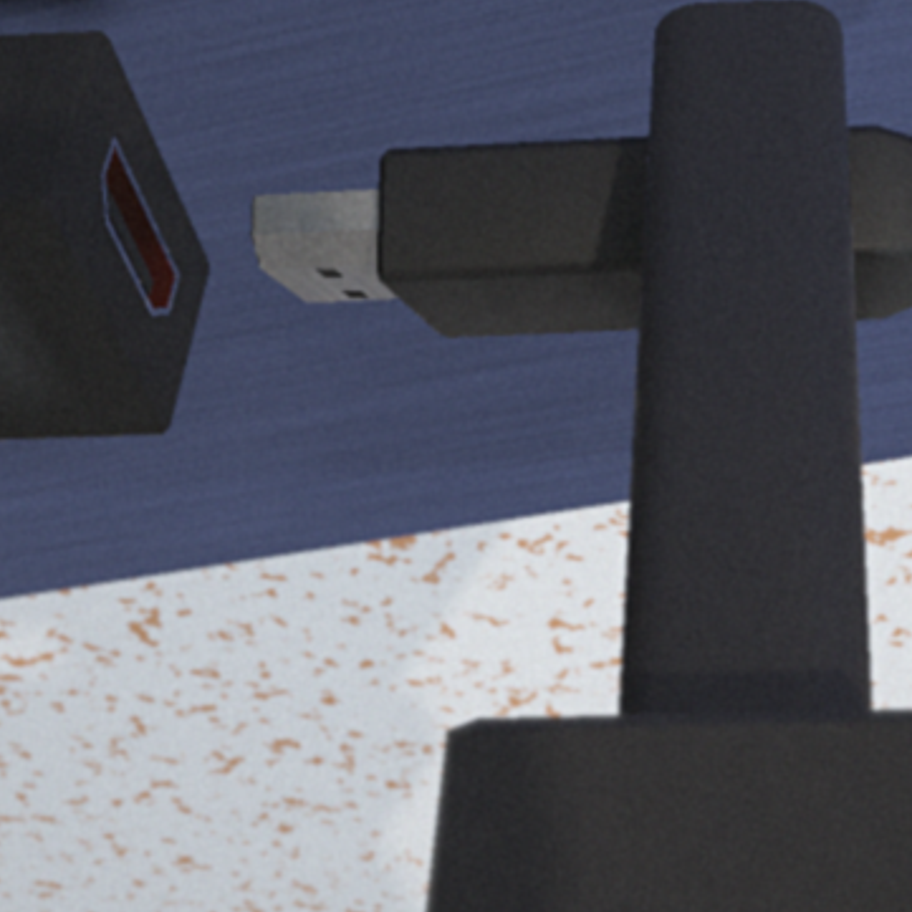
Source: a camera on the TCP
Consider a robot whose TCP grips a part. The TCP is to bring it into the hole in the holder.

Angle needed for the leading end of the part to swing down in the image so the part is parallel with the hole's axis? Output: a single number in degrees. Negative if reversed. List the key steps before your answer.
Leading end at (283, 255)
30 mm back along its center line: (714, 235)
If it were straight, that would be at (714, 239)
The difference has a component of 4.1 px up in the image
At about 14.59 px/mm, that's 4.1 / 14.59 = 0.3 mm
Its tail end leans asin(0.3 / 30) = 1° that way, so its leading end points down in the image
=> -1

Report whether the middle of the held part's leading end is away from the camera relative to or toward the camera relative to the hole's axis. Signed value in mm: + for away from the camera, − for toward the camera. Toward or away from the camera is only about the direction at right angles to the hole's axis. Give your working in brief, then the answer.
Leading end at (283, 255), hole at (138, 239)
Gap along the axis ≈ 11.9 mm
Pushed straight in, it lands at (114, 261)
Its miss has a component of 25.2 px toward the camera
Scale that way ≈ 5.49 px/mm
Offset = 25.2 / 5.49 = 4.6 mm
=> -4.6

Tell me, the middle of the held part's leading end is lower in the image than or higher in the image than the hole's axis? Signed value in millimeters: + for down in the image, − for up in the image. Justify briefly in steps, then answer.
Leading end at (283, 255), hole at (138, 239)
Gap along the axis ≈ 11.9 mm
Pushed straight in, it lands at (114, 261)
Its miss has a component of 21.3 px down in the image
Scale that way ≈ 14.11 px/mm
Offset = 21.3 / 14.11 = 1.5 mm
=> +1.5

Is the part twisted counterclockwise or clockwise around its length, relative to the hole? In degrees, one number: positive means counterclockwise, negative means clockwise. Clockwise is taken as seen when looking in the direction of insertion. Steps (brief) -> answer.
Across its leading end, its midline runs from (282, 286) to (284, 223)
Matched to the hole, that would run from (277, 280) to (288, 230)
So it's rolled about 26° counterclockwise
=> +26

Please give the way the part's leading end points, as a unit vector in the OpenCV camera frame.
[-1.00, 0.05, 0.06]
